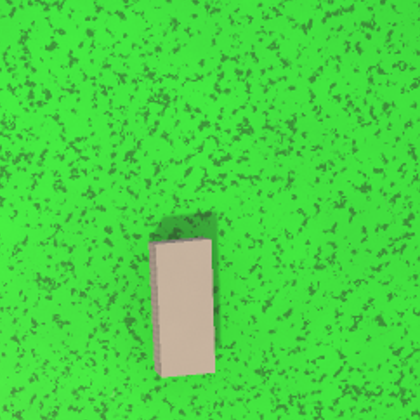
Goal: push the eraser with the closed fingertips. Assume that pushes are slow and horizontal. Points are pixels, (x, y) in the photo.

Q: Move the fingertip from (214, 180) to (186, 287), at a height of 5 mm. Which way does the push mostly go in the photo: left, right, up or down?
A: down

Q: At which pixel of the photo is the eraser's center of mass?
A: (181, 307)

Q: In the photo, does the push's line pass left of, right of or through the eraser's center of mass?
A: Through it

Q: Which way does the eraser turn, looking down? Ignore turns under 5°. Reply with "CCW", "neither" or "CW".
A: neither
